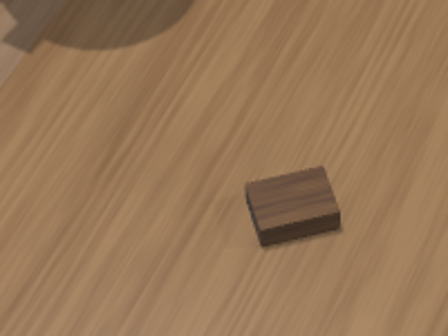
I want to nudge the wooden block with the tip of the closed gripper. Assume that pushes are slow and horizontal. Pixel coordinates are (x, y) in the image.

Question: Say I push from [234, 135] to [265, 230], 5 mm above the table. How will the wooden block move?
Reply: It slides, and turns counterclockwise by about 60° (seen from above).
